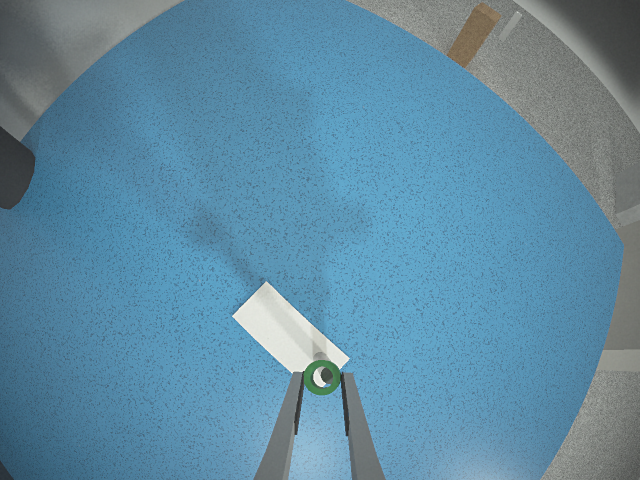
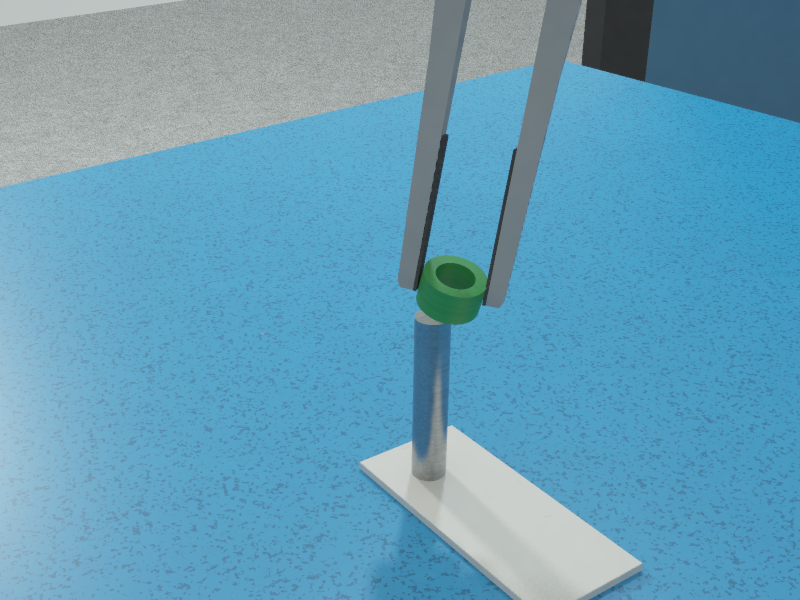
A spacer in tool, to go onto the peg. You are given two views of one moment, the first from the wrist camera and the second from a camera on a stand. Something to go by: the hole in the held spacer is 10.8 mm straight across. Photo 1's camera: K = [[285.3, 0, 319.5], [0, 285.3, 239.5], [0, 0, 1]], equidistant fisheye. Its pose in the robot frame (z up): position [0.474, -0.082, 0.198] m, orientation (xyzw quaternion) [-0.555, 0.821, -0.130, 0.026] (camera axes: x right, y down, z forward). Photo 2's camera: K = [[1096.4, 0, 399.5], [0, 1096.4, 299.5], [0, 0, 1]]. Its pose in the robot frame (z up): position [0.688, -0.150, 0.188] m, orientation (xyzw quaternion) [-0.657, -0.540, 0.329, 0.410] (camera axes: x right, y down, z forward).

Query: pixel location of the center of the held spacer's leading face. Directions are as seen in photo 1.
[324, 376]
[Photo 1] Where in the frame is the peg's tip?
[330, 374]
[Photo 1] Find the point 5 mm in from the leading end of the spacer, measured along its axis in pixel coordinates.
[322, 377]
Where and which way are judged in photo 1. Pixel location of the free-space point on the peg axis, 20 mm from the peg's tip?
[336, 384]
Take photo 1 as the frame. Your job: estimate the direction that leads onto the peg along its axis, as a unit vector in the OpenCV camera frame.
[-0.10, 0.24, 0.96]
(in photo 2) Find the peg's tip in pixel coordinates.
[432, 316]
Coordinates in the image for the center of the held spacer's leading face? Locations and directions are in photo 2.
[447, 303]
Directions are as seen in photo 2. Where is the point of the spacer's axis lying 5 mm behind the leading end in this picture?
[451, 289]
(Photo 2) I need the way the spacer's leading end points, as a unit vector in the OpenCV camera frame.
[-0.20, 0.75, 0.63]
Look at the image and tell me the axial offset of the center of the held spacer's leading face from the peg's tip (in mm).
4.2
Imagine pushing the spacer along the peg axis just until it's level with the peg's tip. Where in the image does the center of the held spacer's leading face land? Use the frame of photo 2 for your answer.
[446, 317]
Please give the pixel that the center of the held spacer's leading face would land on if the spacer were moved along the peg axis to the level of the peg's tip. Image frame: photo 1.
[323, 375]
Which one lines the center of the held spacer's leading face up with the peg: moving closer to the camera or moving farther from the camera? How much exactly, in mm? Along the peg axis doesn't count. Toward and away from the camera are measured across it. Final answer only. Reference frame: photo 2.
0.6 mm farther
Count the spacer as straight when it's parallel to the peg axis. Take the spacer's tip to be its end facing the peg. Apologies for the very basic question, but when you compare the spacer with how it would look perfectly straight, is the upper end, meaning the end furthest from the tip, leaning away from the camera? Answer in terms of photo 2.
No
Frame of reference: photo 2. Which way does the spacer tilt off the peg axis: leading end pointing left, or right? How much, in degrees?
12° left
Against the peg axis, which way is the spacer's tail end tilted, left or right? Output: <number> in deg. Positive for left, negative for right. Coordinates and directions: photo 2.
-12
